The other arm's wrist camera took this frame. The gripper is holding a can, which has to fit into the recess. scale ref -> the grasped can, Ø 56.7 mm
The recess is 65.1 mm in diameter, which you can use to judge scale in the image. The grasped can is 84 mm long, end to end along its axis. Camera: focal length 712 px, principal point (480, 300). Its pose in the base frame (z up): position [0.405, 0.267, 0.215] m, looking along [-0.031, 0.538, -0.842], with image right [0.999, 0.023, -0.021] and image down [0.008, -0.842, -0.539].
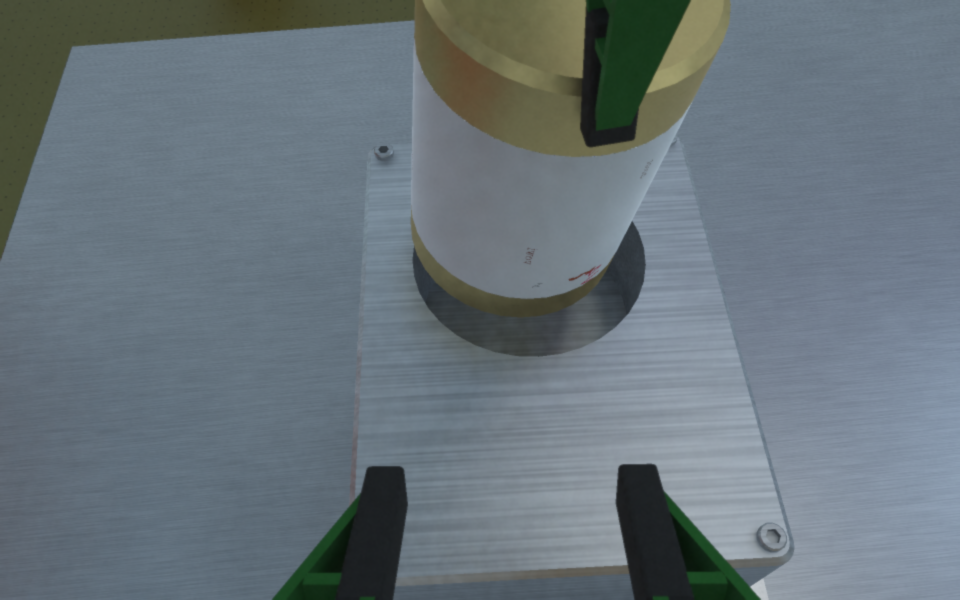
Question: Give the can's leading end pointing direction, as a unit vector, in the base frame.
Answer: [-0.12, 0.08, -0.99]
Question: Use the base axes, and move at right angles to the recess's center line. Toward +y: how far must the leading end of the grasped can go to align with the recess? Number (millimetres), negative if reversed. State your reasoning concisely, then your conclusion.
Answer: Move to the right ≈ 4.8 mm, along [1.00, -0.04, 0.00]
Move further from the camera ≈ -5.3 mm, along [0.04, 1.00, 0.00]
y: 4.8 × -0.04 + -5.3 × 1.0 = -5.5 mm
So: -5.5
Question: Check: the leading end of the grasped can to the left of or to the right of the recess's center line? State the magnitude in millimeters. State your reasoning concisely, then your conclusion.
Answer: Leading end at (512, 229), recess at (528, 254)
Gap along the axis ≈ 4.0 mm
Pushed straight in, it lands at (512, 238)
Its miss has a component of 16.9 px to the left
Scale that way ≈ 3.54 px/mm
Offset = 16.9 / 3.54 = 4.8 mm
So: Left, 4.8 mm
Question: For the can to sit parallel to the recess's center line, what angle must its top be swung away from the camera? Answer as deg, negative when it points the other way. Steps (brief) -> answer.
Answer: Leading end at (512, 229)
50 mm back along its center line: (543, 103)
If it were straight, that would be at (516, 88)
The difference has a component of 12.4 px nearer to the camera
At about 3.14 px/mm, that's 12.4 / 3.14 = 3.9 mm
Its top leans asin(3.9 / 50) = 4° that way, so its leading end points further from the camera
So: 4
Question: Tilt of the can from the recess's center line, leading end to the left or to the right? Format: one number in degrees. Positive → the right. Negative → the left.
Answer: -7
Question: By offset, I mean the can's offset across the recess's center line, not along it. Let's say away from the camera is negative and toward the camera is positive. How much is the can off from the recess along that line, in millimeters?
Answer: -5.3 mm
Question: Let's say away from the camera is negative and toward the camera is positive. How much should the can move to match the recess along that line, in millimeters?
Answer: +5.3 mm
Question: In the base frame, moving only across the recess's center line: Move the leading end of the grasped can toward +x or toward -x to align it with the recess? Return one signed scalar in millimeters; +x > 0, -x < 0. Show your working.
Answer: Move to the right ≈ 4.8 mm, along [1.00, -0.04, 0.00]
Move further from the camera ≈ -5.3 mm, along [0.04, 1.00, 0.00]
x: 4.8 × 1.0 + -5.3 × 0.04 = 4.6 mm
So: 4.6
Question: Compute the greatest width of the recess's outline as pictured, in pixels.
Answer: 232 px
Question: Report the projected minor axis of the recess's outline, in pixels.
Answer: 187 px
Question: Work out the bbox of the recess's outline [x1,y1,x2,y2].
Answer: [413, 168, 645, 356]
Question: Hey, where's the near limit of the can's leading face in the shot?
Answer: (507, 313)
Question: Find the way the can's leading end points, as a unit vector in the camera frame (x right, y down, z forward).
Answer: [-0.10, 0.46, 0.88]
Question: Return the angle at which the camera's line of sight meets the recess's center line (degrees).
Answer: 36°
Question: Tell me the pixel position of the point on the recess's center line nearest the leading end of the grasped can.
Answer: (528, 245)
